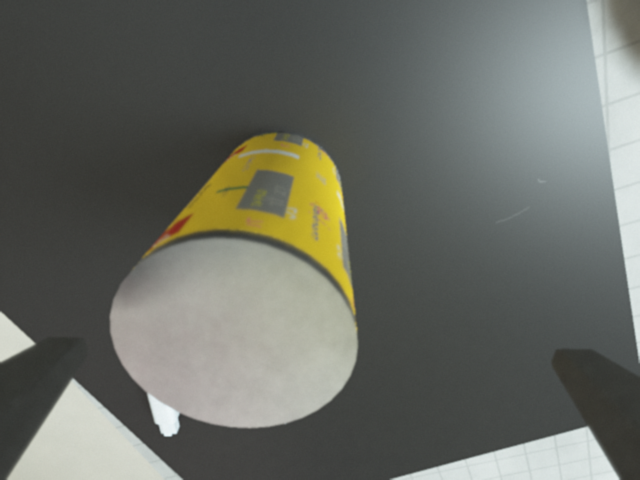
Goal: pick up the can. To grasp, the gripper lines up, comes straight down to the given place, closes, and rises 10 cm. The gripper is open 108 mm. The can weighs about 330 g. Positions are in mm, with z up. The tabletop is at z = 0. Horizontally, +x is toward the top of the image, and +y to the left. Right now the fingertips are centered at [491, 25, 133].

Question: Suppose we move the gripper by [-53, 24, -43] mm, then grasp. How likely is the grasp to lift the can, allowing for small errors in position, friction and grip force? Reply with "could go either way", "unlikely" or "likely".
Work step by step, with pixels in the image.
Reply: Open fingertips: [126, 370] and [397, 376]
Their height above the table: 90 mm
Way in: clear.
Between the pads: nothing. They close 8 mm to the side of it.
Answer: unlikely
